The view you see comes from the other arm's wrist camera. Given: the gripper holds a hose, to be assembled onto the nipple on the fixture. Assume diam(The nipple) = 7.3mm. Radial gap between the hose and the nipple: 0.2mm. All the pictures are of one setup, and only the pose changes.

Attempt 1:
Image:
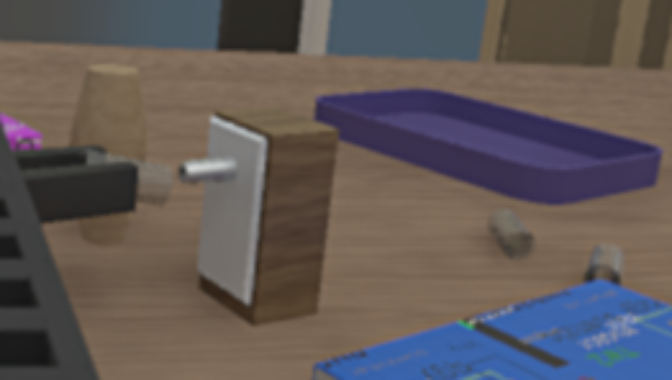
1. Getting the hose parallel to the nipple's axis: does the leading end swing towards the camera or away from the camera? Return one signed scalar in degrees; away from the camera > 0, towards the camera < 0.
10

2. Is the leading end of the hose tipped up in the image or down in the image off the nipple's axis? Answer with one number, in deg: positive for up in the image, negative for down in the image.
-16

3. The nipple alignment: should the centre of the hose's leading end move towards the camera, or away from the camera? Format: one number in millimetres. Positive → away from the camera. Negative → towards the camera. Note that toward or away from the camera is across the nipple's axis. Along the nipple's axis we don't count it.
-1.7

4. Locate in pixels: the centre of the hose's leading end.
[165, 186]

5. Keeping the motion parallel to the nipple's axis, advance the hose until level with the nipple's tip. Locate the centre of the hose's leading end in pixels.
[180, 185]

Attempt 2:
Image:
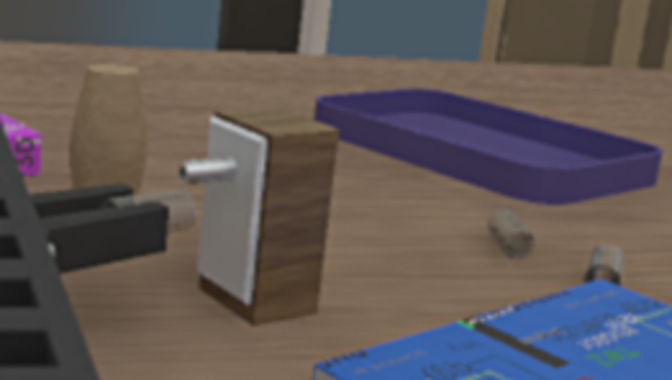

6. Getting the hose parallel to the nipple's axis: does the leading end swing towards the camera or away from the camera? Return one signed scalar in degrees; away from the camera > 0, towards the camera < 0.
-4

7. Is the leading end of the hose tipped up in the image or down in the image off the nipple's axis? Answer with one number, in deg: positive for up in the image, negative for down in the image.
2

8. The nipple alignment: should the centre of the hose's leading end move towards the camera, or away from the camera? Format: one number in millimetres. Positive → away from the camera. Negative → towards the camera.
0.2

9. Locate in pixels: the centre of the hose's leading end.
[185, 209]

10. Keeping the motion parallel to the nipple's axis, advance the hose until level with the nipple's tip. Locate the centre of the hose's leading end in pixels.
[187, 208]

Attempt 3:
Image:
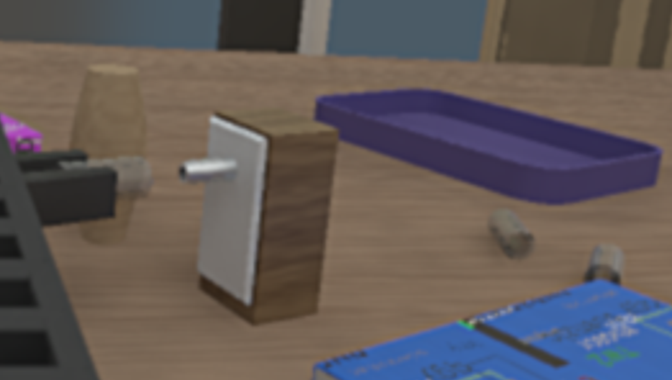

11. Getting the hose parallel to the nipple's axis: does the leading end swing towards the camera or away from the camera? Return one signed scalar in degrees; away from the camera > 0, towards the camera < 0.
0

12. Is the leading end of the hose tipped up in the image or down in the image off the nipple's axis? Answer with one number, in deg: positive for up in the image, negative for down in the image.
0

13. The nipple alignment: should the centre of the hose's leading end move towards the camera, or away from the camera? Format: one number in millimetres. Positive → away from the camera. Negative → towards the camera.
0.0

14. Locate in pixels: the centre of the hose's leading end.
[142, 177]

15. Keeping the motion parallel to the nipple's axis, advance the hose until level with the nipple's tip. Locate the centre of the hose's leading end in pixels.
[182, 173]

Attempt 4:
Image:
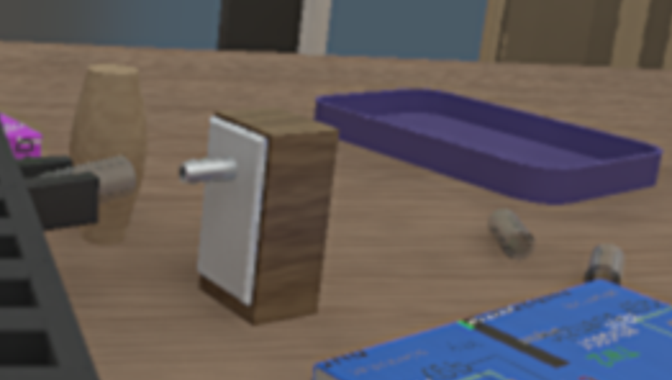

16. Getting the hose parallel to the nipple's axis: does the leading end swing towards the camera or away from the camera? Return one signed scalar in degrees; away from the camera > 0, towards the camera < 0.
3

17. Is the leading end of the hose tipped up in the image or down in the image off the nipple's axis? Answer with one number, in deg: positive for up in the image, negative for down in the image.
8

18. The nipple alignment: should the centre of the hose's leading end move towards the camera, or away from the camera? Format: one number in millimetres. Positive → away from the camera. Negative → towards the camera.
-2.6

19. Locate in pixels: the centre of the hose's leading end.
[126, 175]

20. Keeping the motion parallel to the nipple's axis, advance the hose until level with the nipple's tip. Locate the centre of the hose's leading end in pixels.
[177, 170]

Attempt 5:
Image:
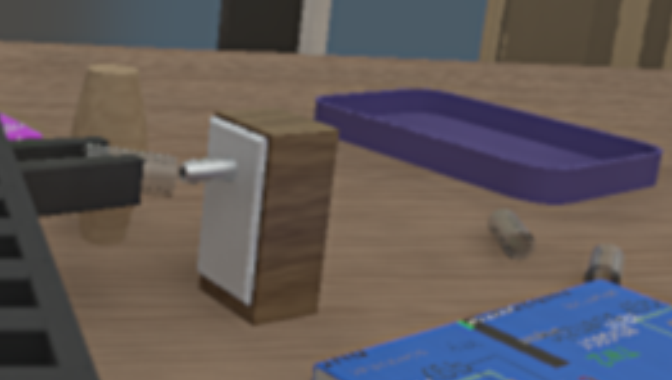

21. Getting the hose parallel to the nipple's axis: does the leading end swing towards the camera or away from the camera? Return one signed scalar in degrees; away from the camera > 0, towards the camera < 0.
15

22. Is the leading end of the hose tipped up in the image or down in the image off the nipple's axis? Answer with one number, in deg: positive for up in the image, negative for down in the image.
-13

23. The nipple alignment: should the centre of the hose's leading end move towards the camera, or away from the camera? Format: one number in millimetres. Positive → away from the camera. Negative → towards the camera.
5.9

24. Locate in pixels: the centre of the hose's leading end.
[171, 177]

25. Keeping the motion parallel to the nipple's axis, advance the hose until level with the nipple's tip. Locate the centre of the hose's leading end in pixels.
[194, 175]

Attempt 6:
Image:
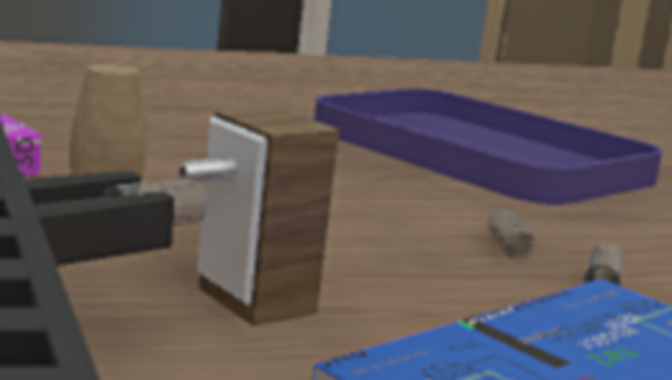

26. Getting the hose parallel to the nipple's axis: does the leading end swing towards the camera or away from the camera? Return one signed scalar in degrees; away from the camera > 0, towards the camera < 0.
-8

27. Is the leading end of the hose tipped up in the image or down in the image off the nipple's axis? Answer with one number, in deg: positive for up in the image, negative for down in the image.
0

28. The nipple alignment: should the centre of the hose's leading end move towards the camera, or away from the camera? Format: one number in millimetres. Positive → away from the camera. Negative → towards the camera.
22.7

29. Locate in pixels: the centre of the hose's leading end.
[193, 201]

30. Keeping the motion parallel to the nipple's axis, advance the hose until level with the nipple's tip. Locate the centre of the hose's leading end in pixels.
[230, 196]

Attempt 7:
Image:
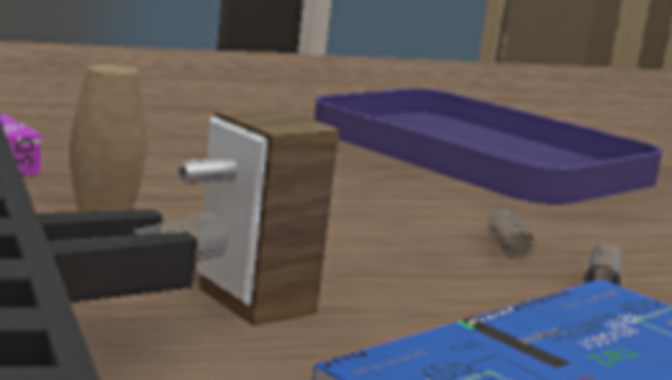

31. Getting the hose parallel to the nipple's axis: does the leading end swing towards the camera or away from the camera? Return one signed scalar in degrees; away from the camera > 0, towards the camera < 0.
-3

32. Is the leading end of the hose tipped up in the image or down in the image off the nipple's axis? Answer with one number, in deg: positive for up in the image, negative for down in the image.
5

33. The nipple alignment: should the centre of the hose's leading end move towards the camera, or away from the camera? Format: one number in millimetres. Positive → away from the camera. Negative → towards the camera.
22.6

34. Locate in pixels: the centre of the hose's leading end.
[215, 234]

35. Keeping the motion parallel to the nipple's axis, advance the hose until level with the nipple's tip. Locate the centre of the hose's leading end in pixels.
[234, 231]

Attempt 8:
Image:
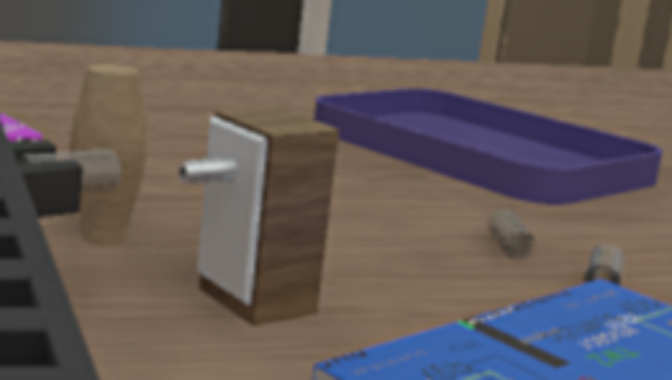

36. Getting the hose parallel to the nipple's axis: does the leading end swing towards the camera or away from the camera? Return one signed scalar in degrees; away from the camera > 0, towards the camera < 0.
1

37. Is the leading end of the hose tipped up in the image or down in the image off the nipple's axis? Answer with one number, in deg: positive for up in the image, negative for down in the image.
0

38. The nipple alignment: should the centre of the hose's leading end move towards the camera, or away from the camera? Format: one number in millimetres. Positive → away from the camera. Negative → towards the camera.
0.2

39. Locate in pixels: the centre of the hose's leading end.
[111, 170]

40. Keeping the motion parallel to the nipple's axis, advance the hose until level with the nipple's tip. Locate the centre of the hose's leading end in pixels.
[182, 164]
